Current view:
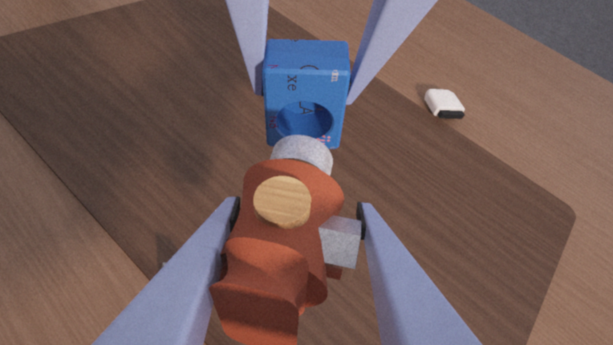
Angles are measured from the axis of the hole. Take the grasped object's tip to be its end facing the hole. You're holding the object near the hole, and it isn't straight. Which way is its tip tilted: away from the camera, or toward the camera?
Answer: away

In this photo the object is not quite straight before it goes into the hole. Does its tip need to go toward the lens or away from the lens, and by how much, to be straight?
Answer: Toward the lens, 2°

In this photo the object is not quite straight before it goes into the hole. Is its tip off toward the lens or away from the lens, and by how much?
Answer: Away from the lens, 2°

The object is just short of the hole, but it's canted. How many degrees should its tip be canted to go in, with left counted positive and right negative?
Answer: +10°

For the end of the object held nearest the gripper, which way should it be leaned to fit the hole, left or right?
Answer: right

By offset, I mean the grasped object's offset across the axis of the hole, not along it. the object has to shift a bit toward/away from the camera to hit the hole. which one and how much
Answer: away, 13 mm

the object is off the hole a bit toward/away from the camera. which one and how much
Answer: toward, 13 mm
